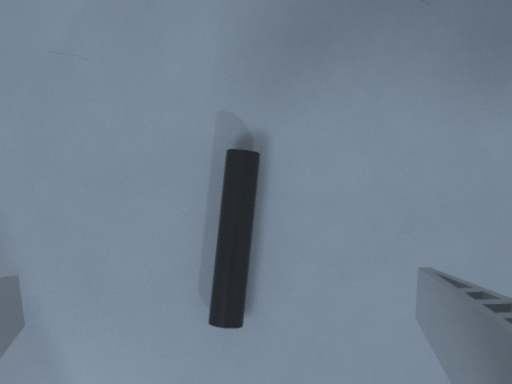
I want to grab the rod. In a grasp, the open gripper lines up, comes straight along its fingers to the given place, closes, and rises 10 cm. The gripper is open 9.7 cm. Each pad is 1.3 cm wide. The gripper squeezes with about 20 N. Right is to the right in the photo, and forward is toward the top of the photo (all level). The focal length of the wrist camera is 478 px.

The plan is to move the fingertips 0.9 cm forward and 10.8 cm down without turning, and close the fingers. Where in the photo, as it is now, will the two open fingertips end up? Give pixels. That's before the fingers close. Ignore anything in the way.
[134, 242] and [340, 238]

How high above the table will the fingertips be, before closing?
0.7 cm

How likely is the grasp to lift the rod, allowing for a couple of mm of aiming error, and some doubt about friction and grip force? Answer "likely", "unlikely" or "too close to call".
likely

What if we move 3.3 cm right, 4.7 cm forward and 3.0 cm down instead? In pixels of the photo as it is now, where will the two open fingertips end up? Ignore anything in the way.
[177, 132] and [486, 126]

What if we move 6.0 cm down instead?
[101, 272] and [363, 267]

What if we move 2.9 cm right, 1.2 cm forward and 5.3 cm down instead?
[176, 240] and [448, 234]

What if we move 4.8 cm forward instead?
[26, 108] and [413, 100]

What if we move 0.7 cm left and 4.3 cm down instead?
[65, 278] and [354, 272]

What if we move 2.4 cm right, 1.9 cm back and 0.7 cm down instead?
[125, 370] and [501, 362]

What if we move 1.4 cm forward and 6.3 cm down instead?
[105, 234] and [360, 229]
